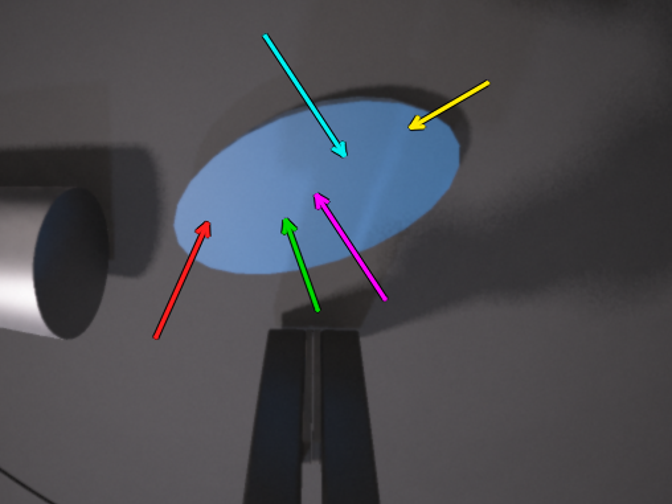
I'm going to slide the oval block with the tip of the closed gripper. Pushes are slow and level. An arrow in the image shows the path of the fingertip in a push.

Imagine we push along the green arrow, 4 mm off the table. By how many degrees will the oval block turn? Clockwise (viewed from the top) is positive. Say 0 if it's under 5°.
19
